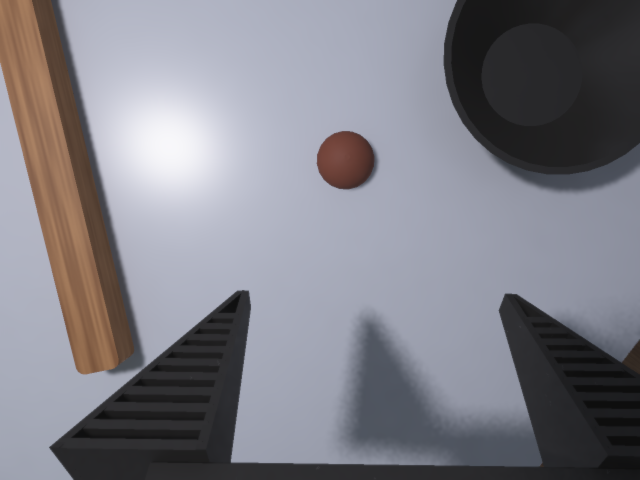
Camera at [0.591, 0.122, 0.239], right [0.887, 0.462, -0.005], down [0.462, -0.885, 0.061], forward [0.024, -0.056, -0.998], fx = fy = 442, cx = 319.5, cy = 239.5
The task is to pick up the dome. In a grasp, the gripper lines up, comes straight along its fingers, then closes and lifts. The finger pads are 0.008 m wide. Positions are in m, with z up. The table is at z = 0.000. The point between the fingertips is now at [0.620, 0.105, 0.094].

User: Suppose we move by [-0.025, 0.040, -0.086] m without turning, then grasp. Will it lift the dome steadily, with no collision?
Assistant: No.

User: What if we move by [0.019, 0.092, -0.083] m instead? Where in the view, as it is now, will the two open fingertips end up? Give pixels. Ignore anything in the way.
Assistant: [391, 125] and [555, 127]

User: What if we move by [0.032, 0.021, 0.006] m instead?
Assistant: [367, 290] and [631, 294]
